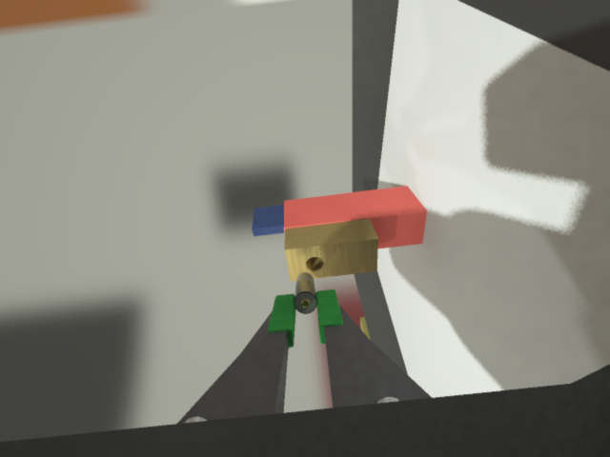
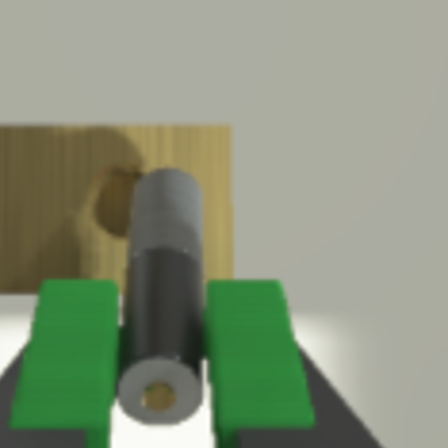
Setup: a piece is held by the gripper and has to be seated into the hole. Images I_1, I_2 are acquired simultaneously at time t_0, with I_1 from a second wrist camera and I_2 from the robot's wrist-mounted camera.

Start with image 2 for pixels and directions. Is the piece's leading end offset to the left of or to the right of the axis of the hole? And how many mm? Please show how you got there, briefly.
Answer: Tip at (167, 197), hole at (123, 202)
Gap along the axis ≈ 13.3 mm
Pushed straight in, it lands at (168, 199)
Its miss has a component of 44.2 px to the right
Scale that way ≈ 6.26 px/mm
Offset = 44.2 / 6.26 = 7.1 mm
Final answer: 7.1 mm right
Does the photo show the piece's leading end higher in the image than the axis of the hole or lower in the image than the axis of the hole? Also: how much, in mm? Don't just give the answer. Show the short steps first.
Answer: Tip at (167, 197), hole at (123, 202)
Gap along the axis ≈ 13.3 mm
Pushed straight in, it lands at (168, 199)
Its miss has a component of 2.9 px toward the top of the picture
Scale that way ≈ 6.34 px/mm
Offset = 2.9 / 6.34 = 0.5 mm
Final answer: 0.5 mm higher
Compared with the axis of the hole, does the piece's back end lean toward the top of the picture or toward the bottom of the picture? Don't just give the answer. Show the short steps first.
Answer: Tip at (167, 197)
30 mm back along its center line: (162, 318)
If it were straight, that would be at (166, 192)
The difference has a component of 127.8 px toward the bottom of the picture
At about 8.22 px/mm, that's 127.8 / 8.22 = 15.5 mm
Its back end leans asin(15.5 / 30) = 31° that way, so its tip points toward the top of the picture
Final answer: down
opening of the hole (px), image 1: (314, 264)
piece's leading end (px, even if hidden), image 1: (305, 280)
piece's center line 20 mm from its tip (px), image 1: (305, 289)
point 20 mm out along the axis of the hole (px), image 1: (317, 287)
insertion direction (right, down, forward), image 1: [-0.06, -0.55, 0.83]
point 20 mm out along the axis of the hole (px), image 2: (118, 199)
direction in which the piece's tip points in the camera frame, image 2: [0.02, -0.36, 0.93]
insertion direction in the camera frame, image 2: [0.00, 0.18, 0.98]
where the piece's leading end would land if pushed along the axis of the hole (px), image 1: (304, 266)
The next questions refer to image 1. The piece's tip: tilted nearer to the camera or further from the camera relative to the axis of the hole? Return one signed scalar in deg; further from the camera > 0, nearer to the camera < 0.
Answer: +31
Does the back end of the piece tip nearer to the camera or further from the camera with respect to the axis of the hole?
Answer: nearer
